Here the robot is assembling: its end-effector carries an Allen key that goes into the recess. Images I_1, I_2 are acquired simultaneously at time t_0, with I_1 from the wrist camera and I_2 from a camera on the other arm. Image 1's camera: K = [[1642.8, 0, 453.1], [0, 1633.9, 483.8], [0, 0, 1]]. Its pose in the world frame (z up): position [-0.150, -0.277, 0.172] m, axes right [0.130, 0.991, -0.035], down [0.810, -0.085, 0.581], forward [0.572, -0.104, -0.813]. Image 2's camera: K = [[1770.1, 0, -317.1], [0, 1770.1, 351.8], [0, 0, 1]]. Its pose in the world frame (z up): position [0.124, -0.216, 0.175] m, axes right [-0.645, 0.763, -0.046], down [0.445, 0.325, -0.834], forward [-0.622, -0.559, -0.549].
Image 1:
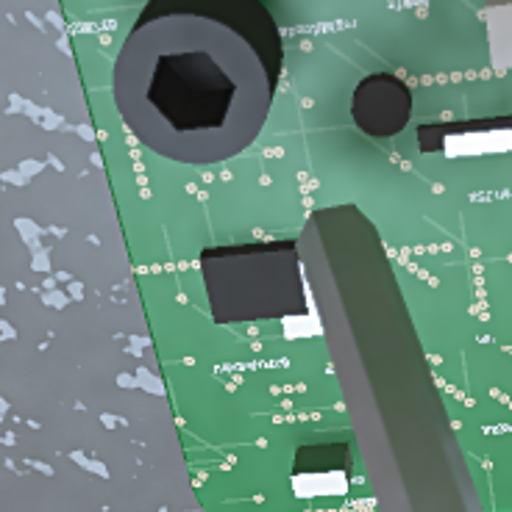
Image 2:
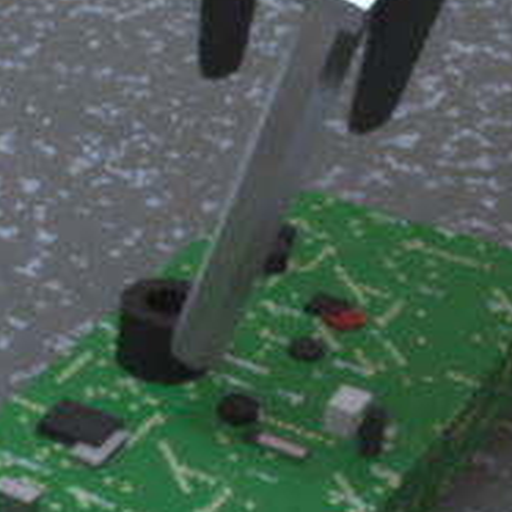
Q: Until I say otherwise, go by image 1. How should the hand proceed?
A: Swing the Allen key's tail end 19° to the left and 3° toward the viewer, pivoting on its tip. Roll it 3° anticlockwise, as seen from its tail end. Shift the Allen key 17 mm to the left and 8 mm toward the viewer. Then slide it straight in.

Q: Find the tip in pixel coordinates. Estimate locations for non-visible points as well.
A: (335, 233)

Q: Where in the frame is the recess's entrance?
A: (190, 91)

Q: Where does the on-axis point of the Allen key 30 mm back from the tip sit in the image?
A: (407, 442)

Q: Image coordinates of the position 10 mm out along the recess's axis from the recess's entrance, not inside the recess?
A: (171, 135)

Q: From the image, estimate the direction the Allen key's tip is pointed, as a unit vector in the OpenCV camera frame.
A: [-0.25, -0.68, 0.69]

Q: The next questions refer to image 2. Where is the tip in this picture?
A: (195, 350)

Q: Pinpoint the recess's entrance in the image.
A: (169, 301)

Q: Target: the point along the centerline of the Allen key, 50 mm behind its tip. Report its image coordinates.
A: (301, 95)

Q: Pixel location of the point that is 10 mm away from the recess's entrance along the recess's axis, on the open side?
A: (176, 245)

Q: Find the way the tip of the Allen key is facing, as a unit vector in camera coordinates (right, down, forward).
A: [-0.03, 0.62, 0.78]

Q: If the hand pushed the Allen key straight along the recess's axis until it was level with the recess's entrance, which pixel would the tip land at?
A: (193, 368)

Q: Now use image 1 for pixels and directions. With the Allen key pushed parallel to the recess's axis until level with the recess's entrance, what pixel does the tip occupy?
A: (338, 219)

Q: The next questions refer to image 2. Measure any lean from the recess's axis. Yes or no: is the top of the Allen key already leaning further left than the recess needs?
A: no

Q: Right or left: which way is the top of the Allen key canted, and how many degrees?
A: Right, 9 degrees
